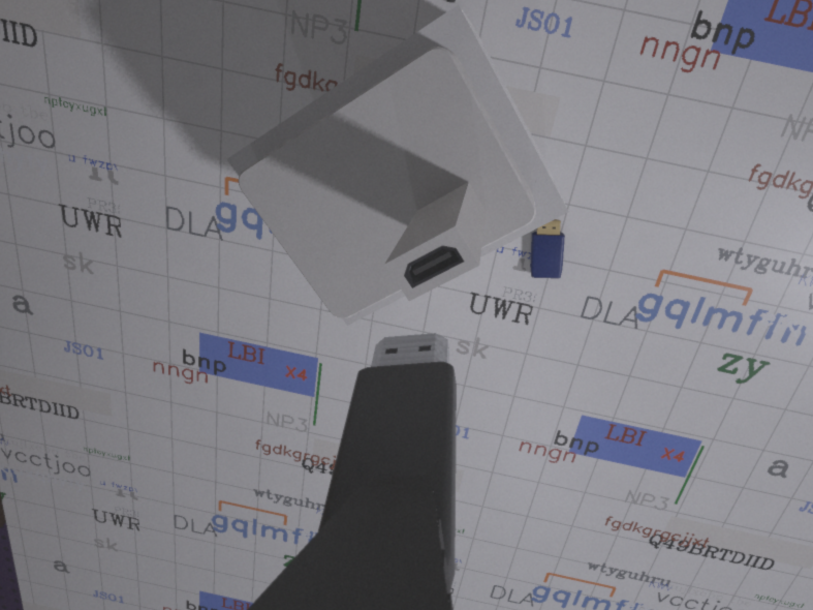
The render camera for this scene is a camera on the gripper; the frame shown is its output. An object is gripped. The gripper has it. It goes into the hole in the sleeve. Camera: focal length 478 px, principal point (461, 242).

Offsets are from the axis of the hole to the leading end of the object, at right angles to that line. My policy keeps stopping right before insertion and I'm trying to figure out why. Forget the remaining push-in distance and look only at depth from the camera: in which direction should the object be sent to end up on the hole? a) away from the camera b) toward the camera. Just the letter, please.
b

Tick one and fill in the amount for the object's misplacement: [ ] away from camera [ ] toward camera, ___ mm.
Away from camera, 1.7 mm

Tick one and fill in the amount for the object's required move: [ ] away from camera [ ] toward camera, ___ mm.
Toward camera, 1.7 mm

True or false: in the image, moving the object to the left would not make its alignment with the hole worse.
True

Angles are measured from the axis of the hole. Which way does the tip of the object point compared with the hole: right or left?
Left

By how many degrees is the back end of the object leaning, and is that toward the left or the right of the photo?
7.8°, toward the right.

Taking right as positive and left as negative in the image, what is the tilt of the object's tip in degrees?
-7.8°

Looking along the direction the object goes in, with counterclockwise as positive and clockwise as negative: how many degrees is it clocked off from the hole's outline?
-25.1°

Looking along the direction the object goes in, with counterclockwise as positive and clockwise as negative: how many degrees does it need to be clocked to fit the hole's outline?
25.1°

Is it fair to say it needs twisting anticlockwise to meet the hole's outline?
Yes

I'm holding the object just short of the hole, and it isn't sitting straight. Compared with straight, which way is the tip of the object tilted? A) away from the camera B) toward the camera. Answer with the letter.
B

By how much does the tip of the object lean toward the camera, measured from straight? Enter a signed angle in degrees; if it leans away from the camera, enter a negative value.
8.2°

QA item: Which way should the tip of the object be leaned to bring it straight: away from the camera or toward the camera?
The tip should be leaned 8.2° away from the camera.
